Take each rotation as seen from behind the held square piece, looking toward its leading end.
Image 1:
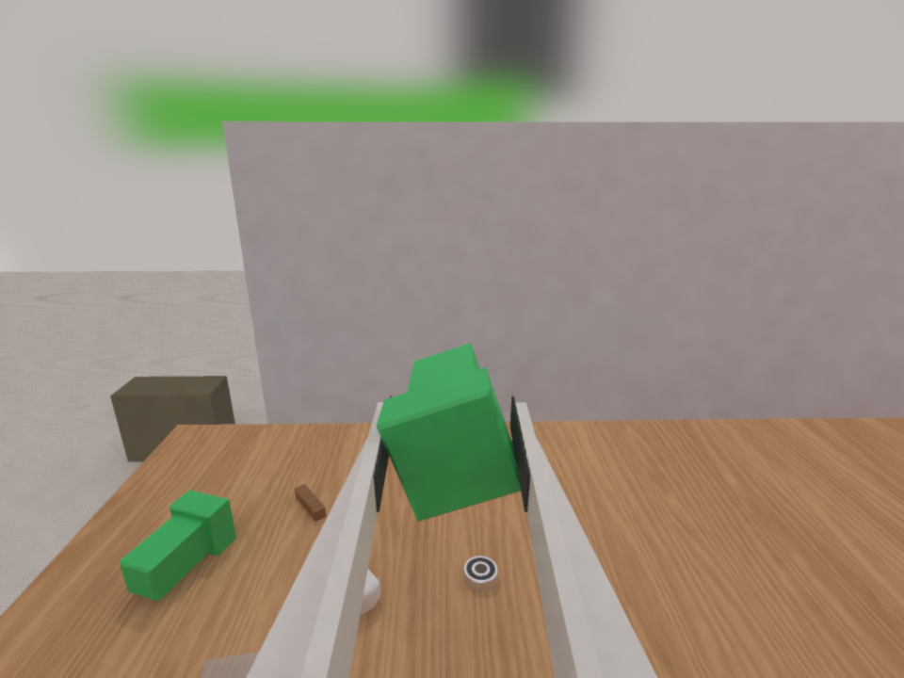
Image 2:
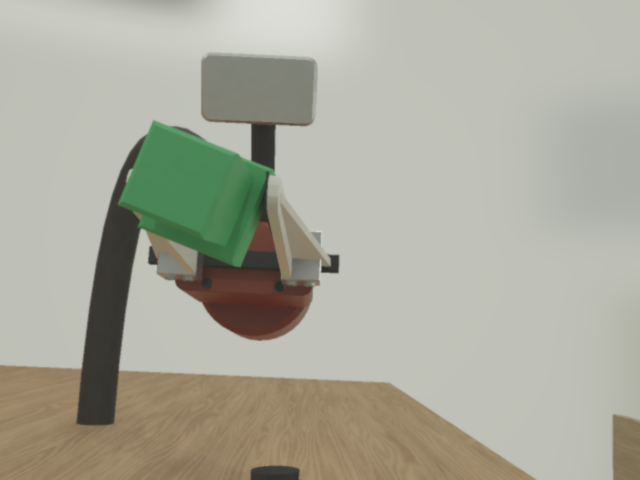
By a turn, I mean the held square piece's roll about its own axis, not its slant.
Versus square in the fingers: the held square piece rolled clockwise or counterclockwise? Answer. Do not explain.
Counterclockwise

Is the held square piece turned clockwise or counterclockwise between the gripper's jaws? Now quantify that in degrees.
19° counterclockwise
